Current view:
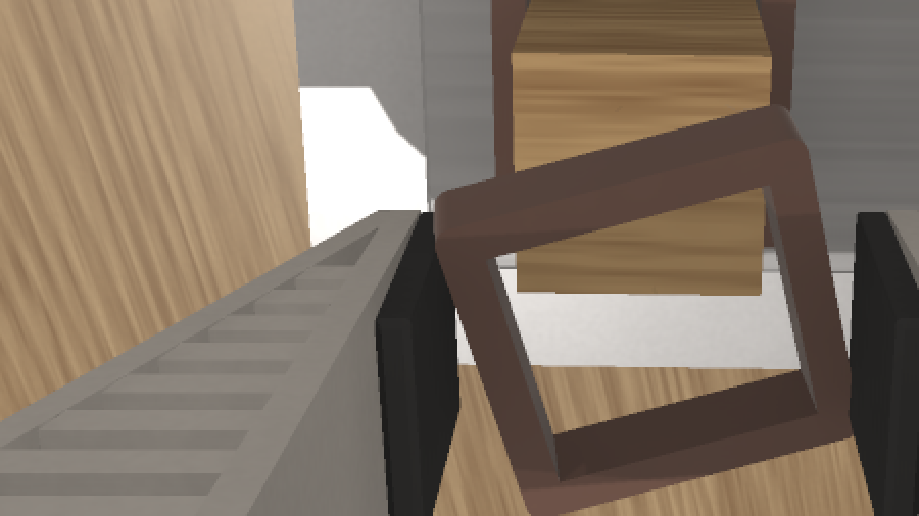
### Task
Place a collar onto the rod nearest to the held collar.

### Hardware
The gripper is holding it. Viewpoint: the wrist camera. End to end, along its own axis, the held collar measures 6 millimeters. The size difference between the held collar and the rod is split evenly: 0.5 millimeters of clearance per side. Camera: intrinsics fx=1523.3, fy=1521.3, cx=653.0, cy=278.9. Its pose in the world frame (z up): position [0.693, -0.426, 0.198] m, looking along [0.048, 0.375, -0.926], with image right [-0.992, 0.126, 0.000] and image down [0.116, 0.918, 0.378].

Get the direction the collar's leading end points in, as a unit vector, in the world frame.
[0.11, -0.16, -0.98]
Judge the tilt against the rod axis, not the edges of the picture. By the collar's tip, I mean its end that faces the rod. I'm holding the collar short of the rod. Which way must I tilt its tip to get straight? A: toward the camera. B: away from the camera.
B
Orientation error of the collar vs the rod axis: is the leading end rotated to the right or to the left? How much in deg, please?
Left, 8°
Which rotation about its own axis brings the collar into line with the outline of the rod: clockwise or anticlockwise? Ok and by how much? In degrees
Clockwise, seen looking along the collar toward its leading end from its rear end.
Clockwise, 14°
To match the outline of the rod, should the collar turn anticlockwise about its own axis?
No
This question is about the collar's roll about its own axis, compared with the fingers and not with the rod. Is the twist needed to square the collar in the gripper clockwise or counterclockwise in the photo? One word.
clockwise
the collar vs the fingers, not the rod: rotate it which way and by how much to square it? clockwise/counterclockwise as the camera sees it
clockwise, 13°
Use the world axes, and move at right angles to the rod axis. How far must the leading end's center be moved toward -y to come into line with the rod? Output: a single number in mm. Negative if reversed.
8.3
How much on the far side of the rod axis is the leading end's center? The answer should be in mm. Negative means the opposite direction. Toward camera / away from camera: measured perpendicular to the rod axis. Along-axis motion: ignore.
8.3
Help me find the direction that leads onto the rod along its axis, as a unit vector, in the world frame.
[0.00, 0.00, -1.00]
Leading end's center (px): [648, 297]
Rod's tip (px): [640, 178]
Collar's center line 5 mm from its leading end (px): [657, 330]
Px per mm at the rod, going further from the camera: 11.9
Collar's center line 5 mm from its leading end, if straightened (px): [648, 322]
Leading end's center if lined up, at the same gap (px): [639, 198]
